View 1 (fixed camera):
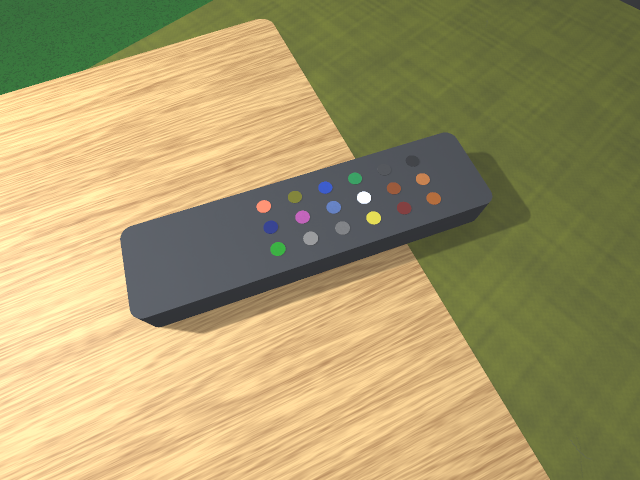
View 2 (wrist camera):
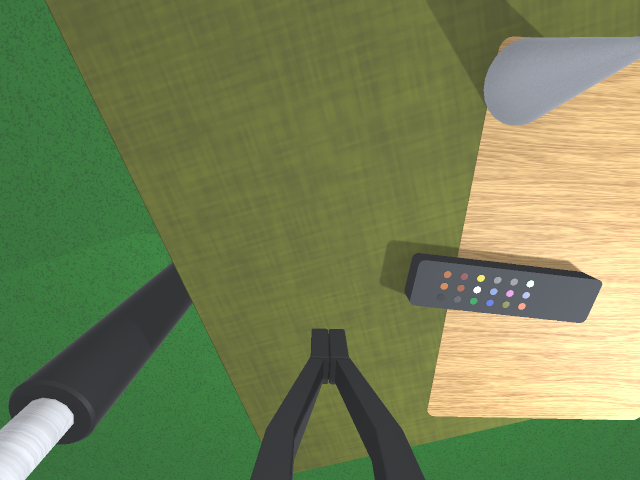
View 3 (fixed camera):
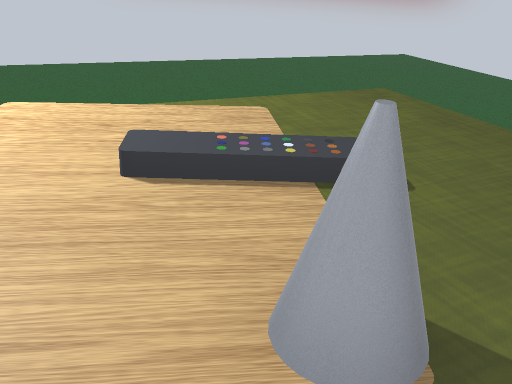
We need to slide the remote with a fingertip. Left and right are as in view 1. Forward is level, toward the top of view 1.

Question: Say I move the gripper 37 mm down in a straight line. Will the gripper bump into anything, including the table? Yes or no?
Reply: No
